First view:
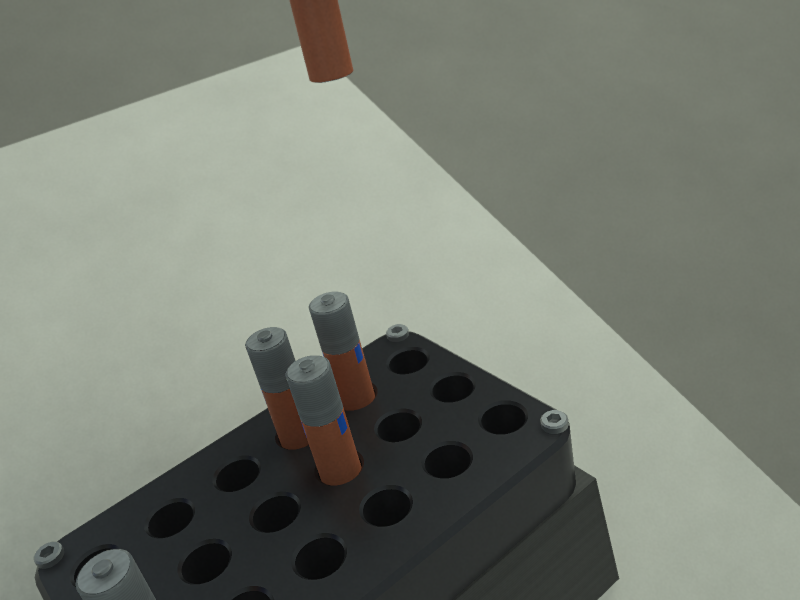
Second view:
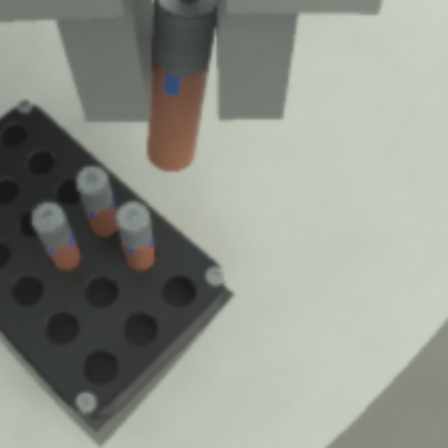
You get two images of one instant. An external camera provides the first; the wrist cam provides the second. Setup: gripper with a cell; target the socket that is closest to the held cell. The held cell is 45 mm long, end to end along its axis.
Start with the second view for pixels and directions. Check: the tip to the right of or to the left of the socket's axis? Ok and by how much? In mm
0.6 mm left

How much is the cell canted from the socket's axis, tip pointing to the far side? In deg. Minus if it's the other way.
-1

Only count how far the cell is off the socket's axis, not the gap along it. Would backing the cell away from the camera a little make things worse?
Yes

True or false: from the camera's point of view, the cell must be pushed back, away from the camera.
False

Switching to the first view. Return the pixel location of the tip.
(331, 76)

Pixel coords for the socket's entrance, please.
(407, 360)

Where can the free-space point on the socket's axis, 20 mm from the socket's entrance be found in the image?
(394, 302)

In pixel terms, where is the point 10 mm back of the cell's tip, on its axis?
(321, 33)

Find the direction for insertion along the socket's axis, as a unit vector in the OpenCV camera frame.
[0.19, 0.83, 0.52]

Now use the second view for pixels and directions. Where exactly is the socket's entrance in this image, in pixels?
(178, 289)

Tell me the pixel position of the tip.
(170, 152)

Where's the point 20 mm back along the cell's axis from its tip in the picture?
(177, 93)

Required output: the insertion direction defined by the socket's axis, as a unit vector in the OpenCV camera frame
[-0.04, 0.59, 0.80]

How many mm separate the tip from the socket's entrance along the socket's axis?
84.5 mm

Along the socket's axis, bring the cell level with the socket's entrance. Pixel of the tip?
(176, 285)

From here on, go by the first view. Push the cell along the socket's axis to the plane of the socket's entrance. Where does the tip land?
(401, 362)
